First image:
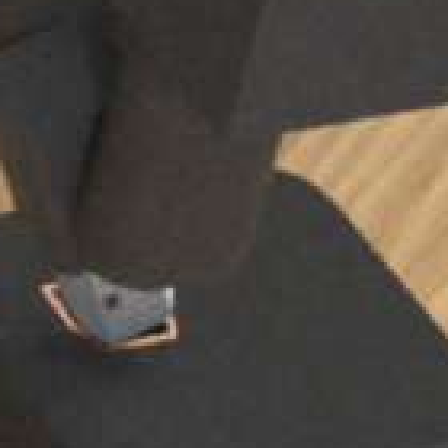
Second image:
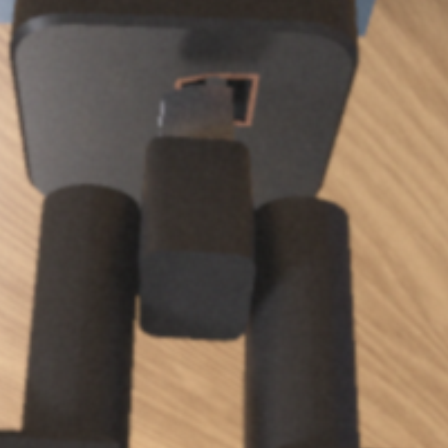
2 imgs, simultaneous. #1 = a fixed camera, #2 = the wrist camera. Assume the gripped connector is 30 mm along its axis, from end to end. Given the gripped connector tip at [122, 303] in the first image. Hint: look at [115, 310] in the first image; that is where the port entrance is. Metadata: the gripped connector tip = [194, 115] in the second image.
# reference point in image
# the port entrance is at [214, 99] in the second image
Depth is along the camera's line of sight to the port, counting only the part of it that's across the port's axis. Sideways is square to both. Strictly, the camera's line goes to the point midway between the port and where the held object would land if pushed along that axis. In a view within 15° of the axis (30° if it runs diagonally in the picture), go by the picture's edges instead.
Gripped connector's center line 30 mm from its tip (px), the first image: [57, 76]
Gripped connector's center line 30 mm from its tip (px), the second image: [195, 296]
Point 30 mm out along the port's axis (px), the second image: [211, 347]
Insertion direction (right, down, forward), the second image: [0.05, -0.89, 0.46]
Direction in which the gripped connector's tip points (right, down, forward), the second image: [0.05, -0.63, 0.77]
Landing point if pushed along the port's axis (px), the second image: [194, 91]
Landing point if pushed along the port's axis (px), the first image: [115, 330]
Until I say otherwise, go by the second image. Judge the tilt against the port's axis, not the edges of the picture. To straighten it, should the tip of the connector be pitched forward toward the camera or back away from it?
The tip should be pitched forward toward the camera.
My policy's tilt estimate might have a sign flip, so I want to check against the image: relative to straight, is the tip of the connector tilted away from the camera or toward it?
The tip is tilted away from the camera.
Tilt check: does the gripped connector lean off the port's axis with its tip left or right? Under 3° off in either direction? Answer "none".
none
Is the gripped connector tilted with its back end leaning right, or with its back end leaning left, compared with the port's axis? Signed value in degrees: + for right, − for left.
1
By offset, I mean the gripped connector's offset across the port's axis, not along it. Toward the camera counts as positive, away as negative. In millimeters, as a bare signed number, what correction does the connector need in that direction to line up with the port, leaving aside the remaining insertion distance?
-1.4
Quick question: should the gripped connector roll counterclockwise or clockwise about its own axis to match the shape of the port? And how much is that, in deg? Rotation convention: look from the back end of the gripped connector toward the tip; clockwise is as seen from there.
Counterclockwise, 2°
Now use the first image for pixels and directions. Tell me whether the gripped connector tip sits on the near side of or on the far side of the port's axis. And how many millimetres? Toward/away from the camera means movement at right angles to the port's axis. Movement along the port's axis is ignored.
Near side, 2.6 mm
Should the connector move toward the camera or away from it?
away
